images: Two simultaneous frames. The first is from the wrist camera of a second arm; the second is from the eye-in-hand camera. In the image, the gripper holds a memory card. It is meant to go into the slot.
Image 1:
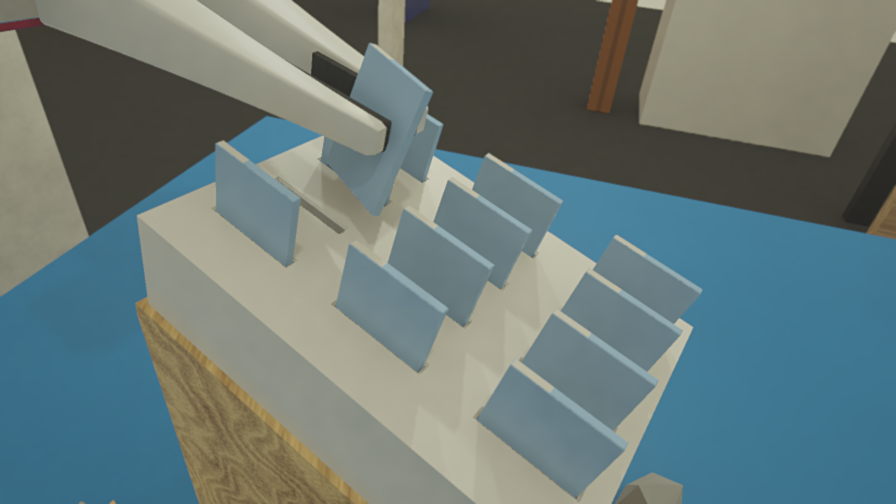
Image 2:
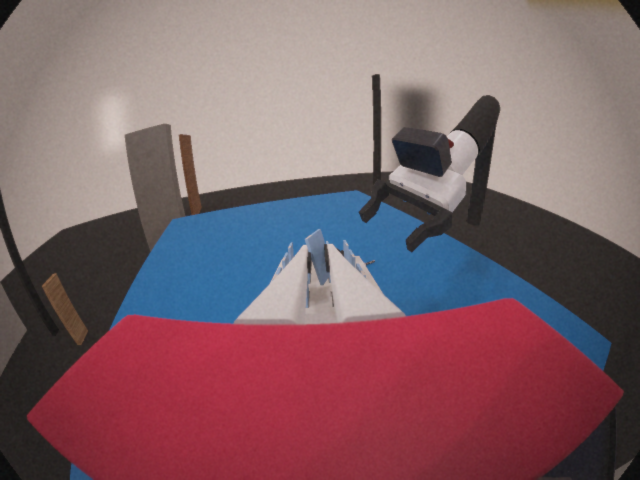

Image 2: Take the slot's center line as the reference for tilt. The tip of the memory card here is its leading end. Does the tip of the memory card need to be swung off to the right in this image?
No.
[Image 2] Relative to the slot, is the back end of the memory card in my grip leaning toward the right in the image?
No
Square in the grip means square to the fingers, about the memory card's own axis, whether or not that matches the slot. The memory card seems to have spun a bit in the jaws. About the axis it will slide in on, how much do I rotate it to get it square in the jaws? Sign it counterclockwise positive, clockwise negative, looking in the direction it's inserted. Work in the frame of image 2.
21°
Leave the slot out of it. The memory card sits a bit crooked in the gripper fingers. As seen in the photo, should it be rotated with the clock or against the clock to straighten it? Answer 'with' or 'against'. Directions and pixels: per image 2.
against
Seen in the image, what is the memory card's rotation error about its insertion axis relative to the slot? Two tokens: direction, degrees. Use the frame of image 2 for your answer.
clockwise 21
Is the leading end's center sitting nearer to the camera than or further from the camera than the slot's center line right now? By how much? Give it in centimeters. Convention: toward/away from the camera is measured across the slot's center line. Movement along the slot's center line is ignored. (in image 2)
Further, 0.98 cm
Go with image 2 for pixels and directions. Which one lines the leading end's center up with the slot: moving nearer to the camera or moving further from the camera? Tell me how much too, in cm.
Nearer, 0.98 cm
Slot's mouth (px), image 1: (308, 204)
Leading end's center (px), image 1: (351, 188)
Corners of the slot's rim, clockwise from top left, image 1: (271, 181), (278, 178), (346, 228), (339, 232)
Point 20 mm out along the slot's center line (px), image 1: (317, 141)
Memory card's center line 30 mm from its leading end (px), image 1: (396, 74)
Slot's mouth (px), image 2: (333, 297)
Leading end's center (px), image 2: (327, 277)
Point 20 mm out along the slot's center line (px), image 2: (333, 269)
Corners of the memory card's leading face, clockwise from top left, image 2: (331, 270), (333, 270), (323, 285), (320, 285)
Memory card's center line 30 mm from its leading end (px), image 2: (313, 236)
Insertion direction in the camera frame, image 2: [0.04, 0.98, 0.20]
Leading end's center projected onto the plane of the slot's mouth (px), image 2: (328, 291)
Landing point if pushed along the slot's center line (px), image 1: (344, 220)
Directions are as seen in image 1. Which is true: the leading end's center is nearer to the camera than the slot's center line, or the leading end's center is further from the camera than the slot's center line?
Nearer
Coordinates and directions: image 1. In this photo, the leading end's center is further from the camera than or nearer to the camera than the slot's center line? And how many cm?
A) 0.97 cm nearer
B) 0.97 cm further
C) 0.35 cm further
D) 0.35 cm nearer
D
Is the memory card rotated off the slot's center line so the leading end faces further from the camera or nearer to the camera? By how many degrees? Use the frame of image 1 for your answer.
Nearer, 12 deg
